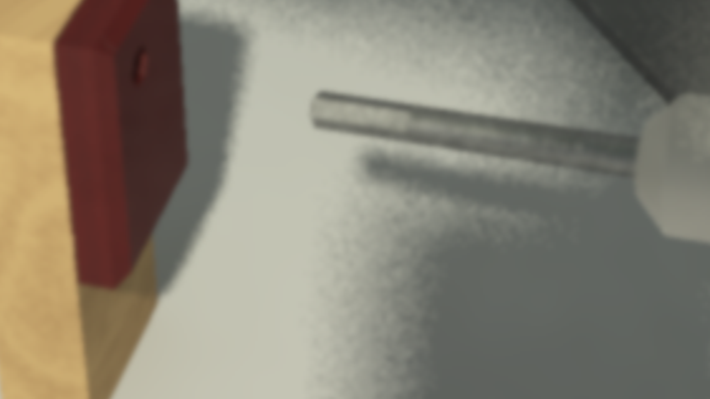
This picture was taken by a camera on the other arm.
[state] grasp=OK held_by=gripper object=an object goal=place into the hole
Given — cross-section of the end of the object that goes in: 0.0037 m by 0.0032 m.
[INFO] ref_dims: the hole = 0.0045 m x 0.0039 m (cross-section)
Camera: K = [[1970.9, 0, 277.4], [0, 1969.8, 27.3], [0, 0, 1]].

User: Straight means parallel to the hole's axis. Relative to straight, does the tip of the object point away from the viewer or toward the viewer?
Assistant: away
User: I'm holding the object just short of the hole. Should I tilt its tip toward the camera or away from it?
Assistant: Toward the camera.
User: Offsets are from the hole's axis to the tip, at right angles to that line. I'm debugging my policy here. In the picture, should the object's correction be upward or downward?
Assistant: Upward
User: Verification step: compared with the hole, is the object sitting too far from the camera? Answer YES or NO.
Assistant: NO
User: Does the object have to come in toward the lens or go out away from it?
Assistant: out
